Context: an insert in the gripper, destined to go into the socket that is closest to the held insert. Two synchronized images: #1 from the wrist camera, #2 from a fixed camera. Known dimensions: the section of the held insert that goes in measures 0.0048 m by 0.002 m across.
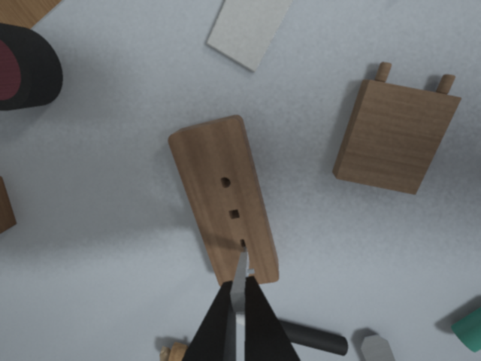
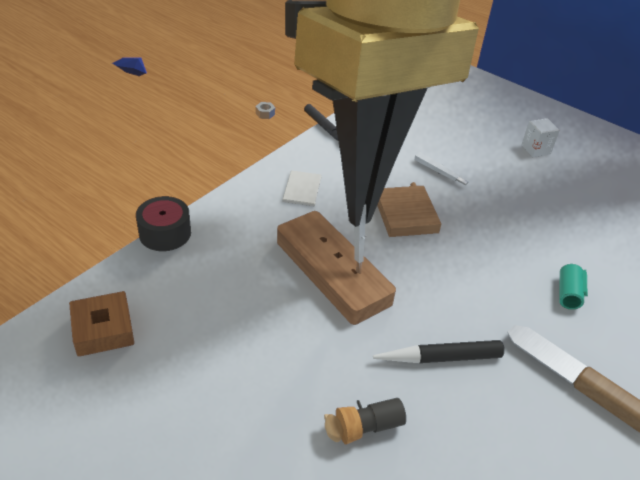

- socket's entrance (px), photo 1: (242, 243)
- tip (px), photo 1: (245, 250)
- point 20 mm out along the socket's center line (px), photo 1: (239, 266)
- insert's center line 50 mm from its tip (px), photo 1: (239, 297)
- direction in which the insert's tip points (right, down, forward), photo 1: [0.07, -0.10, 0.99]
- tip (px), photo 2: (358, 272)
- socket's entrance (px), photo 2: (354, 271)
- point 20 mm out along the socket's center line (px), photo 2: (357, 251)
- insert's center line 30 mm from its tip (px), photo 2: (359, 234)
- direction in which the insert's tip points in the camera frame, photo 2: [0.01, 0.88, 0.47]
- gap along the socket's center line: 1.8 mm
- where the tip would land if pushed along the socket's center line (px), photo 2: (358, 274)
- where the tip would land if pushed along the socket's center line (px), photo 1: (246, 248)
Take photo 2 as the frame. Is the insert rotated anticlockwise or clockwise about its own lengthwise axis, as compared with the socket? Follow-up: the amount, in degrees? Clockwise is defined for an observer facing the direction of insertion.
Unclear from this view: somewhere between 9.0° clockwise and 23.0° anticlockwise. A closer look or another angle would help.
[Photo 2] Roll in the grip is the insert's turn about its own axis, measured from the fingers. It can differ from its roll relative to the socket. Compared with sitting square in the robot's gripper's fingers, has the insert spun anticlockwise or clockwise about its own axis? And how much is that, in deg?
Can't tell exactly from this view: somewhere between 22.0° clockwise and 11.0° anticlockwise. I'd look again from closer, or from another side.
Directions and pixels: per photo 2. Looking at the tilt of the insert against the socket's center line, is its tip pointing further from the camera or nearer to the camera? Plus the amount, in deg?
nearer, 14.6°
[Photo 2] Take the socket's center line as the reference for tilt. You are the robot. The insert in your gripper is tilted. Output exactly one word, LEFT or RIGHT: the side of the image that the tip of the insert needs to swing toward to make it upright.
LEFT
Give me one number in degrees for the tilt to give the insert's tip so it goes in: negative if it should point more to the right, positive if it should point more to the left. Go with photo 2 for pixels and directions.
+6.4°
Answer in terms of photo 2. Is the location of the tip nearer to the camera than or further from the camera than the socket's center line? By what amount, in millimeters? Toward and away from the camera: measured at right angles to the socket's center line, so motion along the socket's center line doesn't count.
nearer, 2.1 mm
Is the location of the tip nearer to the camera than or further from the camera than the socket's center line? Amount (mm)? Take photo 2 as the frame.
nearer, 2.1 mm
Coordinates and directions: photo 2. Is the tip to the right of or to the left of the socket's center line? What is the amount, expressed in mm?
right, 3.3 mm
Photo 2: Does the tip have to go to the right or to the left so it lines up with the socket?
left
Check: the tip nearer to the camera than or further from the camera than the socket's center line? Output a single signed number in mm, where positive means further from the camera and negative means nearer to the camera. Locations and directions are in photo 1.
3.2
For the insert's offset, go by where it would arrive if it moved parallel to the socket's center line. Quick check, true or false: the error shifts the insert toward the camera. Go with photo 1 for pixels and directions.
False
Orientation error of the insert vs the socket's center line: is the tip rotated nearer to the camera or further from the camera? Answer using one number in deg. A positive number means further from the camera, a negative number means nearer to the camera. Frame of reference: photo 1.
15.9
